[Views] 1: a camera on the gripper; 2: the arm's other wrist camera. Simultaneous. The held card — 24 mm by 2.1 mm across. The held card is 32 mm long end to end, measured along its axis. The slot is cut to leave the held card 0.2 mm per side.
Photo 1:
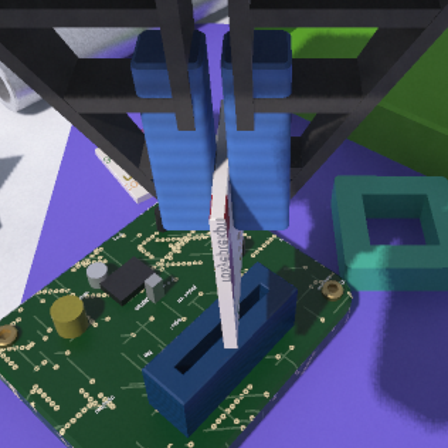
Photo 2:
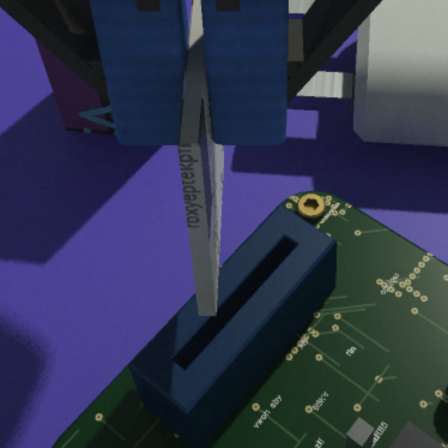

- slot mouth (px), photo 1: [224, 325]
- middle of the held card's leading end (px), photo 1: [234, 286]
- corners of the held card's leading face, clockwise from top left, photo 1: [231, 233], [243, 233], [237, 348], [224, 348]
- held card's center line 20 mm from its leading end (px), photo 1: [227, 210]
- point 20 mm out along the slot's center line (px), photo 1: [221, 261]
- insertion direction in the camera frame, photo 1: [-0.04, 0.70, 0.71]
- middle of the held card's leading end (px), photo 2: [212, 231]
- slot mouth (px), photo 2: [237, 298]
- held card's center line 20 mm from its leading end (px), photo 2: [203, 130]
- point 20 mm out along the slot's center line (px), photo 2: [225, 218]
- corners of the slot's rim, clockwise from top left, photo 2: [284, 235], [297, 243], [184, 369], [171, 358]
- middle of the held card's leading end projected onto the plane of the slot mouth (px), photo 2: [222, 289]
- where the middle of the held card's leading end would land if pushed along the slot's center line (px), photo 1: [235, 332]
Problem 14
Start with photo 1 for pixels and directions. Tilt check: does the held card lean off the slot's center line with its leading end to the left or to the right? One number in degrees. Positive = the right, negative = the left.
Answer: +2
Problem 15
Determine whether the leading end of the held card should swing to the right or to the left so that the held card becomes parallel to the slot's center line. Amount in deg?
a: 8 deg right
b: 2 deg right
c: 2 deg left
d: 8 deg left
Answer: c
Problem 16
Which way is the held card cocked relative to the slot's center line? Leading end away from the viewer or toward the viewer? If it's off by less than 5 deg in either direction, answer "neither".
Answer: neither
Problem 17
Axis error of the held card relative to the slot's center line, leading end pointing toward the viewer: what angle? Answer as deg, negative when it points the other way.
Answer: -1
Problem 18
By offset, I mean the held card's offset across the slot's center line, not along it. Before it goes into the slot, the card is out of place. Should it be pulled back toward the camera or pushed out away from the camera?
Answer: Pushed out
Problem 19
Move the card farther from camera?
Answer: Yes
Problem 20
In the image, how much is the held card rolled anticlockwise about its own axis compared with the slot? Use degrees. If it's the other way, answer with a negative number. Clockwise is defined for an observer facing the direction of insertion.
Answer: +39
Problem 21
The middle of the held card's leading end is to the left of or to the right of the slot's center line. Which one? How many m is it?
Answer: 0.0021 m right
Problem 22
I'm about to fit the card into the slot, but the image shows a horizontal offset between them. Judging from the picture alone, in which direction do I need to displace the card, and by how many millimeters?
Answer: Left, 2.1 mm.
